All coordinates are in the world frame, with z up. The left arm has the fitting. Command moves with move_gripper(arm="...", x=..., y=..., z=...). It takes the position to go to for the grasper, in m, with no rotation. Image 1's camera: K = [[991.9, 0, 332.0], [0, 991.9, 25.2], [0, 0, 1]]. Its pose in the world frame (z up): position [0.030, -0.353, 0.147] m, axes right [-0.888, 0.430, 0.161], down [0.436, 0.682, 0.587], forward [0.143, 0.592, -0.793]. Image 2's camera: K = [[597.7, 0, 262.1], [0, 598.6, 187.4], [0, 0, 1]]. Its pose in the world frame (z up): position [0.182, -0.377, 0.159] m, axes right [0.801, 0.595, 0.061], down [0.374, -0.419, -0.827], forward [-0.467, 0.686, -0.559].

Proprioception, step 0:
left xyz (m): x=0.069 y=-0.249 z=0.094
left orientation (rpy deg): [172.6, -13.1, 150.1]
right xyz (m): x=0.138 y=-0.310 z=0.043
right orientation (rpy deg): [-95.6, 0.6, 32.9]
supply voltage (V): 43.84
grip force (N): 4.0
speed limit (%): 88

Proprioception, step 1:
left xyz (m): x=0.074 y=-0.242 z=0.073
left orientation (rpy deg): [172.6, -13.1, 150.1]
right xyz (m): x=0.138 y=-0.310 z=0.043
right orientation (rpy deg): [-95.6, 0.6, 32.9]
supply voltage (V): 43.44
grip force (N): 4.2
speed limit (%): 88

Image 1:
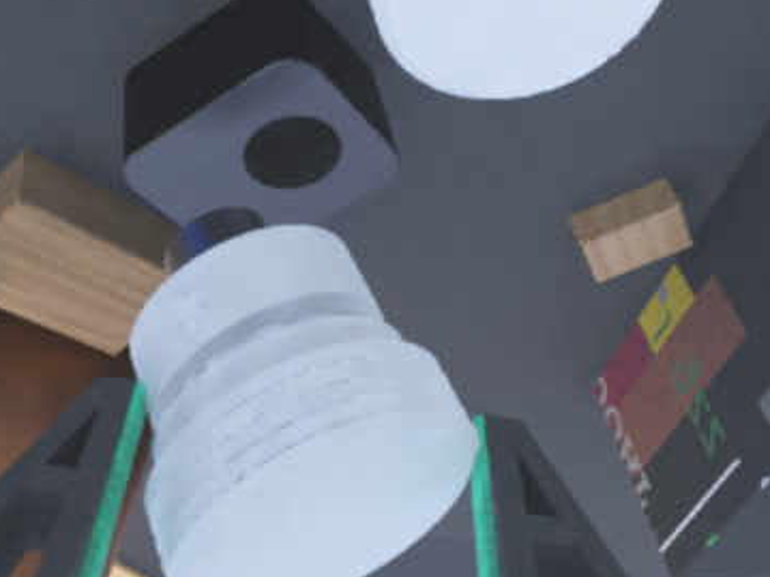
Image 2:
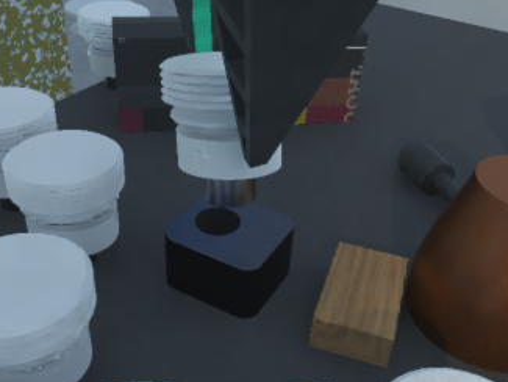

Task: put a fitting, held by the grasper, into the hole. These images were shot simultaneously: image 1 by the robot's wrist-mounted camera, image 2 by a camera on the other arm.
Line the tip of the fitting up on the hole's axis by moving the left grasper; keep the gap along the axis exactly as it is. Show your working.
Now at x=0.074 y=-0.242 z=0.073
Move by x=-0.012 y=0.008 z=0.000
x: 0.074 - 0.012 = 0.062
y: -0.242 + 0.008 = -0.234
z: 0.073 + 0.000 = 0.073
=> move_gripper(arm="left", x=0.062, y=-0.234, z=0.073)

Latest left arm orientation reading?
[172.6, -13.1, 150.1]
